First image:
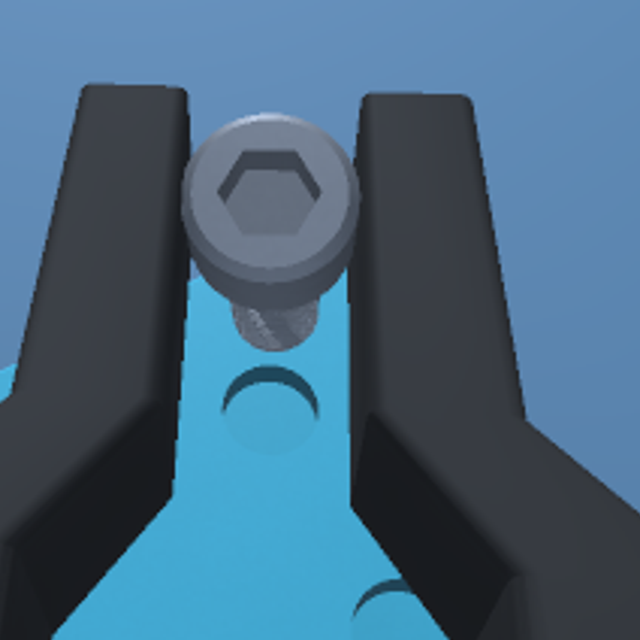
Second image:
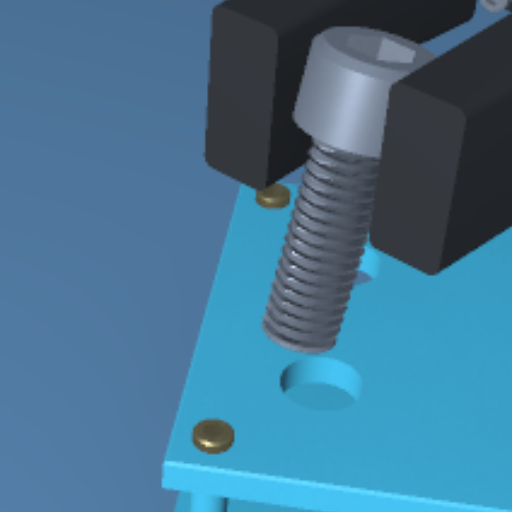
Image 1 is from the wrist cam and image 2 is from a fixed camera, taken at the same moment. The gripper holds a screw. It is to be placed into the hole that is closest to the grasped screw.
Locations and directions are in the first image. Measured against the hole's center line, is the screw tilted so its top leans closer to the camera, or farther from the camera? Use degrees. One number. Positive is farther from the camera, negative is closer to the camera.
-14
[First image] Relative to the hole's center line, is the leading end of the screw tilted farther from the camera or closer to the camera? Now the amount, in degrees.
farther, 14 degrees
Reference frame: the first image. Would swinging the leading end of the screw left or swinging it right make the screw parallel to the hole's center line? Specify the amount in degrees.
left, 1 degree
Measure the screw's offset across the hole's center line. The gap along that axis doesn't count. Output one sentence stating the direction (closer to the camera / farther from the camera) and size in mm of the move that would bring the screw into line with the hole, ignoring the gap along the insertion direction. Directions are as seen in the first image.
Move it 6.5 mm closer to the camera.
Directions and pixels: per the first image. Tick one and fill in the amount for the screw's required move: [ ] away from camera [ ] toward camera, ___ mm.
Toward camera, 6.5 mm
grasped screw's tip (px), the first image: (275, 310)
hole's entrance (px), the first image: (270, 409)
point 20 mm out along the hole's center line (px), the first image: (273, 326)
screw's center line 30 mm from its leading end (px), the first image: (270, 220)
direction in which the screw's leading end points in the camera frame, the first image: [0.09, 0.40, 0.91]
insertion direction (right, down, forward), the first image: [0.04, 0.60, 0.80]
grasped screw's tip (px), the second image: (298, 334)
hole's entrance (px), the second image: (321, 383)
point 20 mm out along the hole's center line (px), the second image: (337, 259)
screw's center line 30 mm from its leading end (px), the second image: (363, 110)
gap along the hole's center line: 11.8 mm
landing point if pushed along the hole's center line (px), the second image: (290, 405)
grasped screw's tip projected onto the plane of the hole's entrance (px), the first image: (273, 358)
